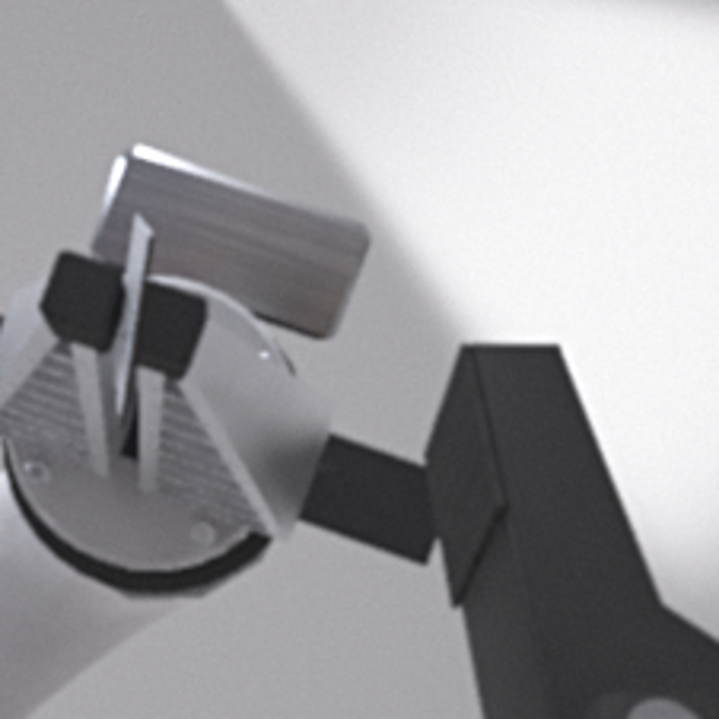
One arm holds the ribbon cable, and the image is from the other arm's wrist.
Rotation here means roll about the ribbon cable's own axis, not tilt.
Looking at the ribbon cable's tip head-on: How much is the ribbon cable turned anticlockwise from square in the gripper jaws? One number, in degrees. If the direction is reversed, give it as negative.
+10
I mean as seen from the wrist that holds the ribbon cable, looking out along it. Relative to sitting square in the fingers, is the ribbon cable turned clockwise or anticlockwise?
Clockwise
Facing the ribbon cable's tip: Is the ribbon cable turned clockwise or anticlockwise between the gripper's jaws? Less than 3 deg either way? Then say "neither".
Anticlockwise
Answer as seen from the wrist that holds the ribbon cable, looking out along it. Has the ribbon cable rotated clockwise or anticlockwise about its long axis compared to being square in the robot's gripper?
Clockwise
